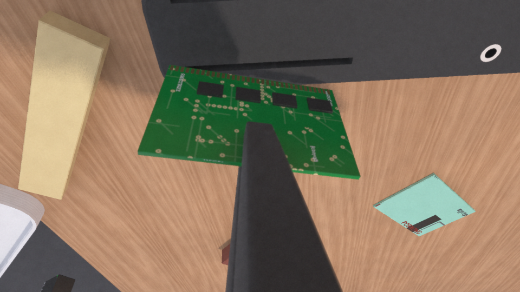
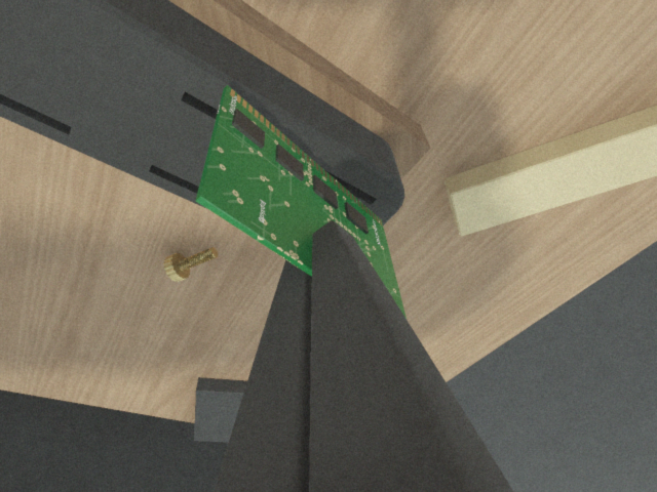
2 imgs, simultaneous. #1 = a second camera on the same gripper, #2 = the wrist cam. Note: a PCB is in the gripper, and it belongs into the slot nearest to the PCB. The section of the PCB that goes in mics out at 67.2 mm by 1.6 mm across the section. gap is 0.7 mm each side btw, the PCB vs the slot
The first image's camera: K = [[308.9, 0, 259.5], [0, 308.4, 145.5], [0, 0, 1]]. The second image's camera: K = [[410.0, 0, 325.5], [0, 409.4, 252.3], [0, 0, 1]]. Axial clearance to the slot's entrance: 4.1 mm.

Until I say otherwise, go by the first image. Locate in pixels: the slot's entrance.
(269,65)
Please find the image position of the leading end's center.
(253,79)
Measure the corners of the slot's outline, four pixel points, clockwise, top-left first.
(185,66), (353,57), (351,64), (186,73)
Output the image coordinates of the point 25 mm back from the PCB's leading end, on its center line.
(254,117)
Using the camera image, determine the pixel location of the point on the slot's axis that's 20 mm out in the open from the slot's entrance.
(273,93)
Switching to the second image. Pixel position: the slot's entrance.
(289,154)
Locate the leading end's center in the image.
(314,163)
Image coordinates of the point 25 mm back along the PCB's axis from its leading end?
(318,215)
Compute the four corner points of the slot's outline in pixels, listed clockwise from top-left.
(184,91), (376,199), (371,204), (180,100)
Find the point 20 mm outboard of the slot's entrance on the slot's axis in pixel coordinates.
(287,192)
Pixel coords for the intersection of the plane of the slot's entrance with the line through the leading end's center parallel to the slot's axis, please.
(313,156)
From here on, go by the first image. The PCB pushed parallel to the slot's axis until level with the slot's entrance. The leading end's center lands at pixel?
(253,73)
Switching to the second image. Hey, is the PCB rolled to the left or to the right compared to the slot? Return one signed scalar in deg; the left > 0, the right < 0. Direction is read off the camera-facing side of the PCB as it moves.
-13
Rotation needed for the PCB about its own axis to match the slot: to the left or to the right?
Left
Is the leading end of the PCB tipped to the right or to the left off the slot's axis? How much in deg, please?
Left, 1 degree
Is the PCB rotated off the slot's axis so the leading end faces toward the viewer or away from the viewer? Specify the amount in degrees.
Toward, 1 degree
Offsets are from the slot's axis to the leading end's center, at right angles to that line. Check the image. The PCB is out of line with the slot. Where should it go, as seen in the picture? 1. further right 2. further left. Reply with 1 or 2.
2
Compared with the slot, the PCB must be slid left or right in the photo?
Left
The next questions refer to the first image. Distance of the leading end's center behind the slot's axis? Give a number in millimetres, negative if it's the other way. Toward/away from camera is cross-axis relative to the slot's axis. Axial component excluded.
3.3
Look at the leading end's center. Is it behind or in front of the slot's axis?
Behind
